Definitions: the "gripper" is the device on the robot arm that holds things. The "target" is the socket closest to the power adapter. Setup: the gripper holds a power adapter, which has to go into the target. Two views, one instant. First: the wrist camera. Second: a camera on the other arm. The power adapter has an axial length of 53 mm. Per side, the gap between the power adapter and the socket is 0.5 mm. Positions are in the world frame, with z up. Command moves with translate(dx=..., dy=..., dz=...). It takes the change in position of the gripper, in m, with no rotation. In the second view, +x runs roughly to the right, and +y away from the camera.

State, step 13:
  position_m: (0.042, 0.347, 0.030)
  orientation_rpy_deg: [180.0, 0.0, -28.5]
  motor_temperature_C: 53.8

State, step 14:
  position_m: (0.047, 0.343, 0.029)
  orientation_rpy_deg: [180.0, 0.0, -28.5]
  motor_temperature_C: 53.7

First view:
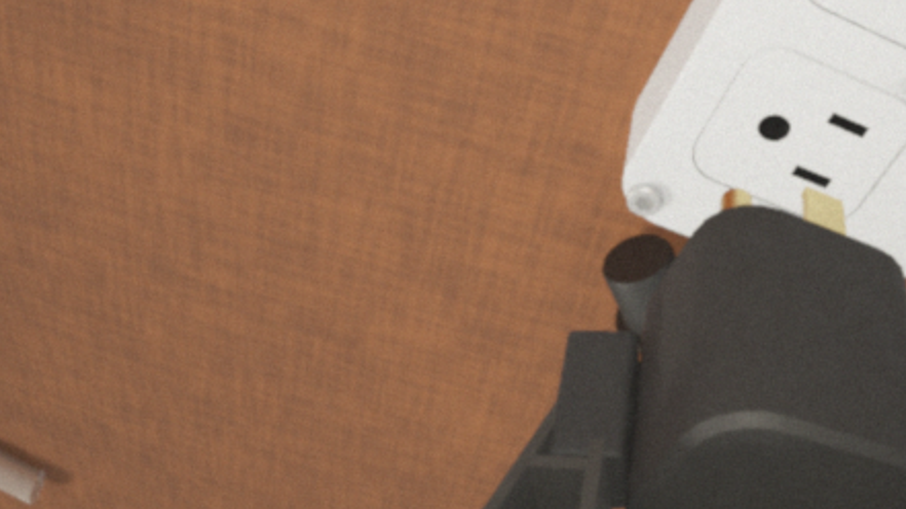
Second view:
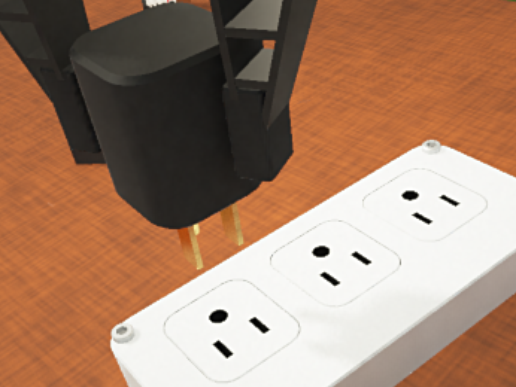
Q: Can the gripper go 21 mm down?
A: translate(dx=0.000, dy=0.000, dz=-0.021)

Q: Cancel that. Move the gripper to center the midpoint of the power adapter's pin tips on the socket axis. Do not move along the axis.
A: translate(dx=0.003, dy=-0.008, dz=0.000)
